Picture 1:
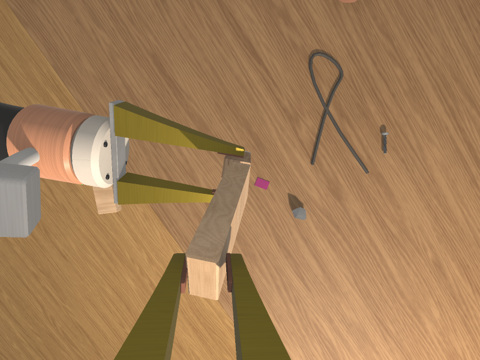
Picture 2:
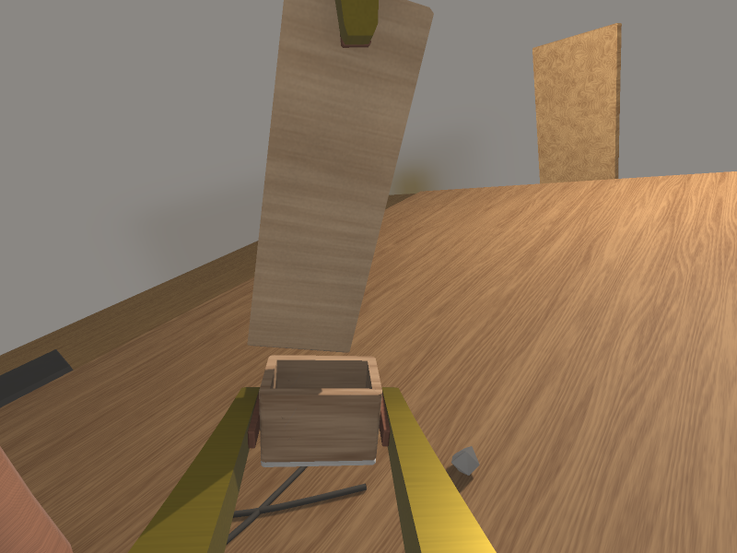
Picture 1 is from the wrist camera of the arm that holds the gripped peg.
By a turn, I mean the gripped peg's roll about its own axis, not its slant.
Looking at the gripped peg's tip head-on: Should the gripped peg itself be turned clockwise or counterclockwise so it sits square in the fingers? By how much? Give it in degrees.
2° counterclockwise

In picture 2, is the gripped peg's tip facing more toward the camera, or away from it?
away

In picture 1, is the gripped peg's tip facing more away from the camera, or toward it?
away

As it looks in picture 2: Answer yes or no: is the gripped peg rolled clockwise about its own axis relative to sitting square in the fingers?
no

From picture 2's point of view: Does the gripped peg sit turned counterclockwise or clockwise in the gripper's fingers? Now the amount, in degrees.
2° counterclockwise
